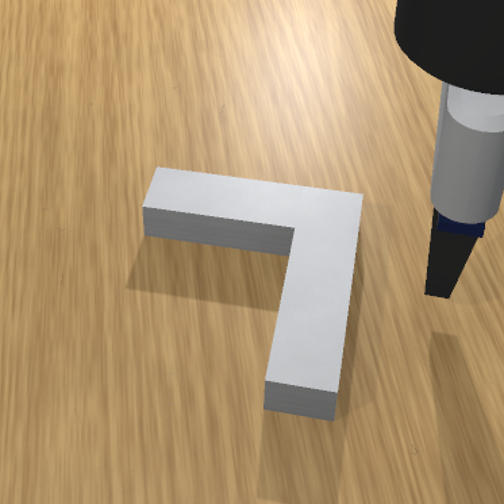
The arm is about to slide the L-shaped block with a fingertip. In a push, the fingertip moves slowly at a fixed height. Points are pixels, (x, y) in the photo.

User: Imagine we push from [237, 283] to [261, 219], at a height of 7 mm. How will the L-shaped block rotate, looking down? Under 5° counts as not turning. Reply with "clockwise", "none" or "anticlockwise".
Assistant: clockwise

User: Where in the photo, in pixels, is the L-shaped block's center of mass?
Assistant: [278, 259]

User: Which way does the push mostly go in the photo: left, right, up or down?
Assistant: up
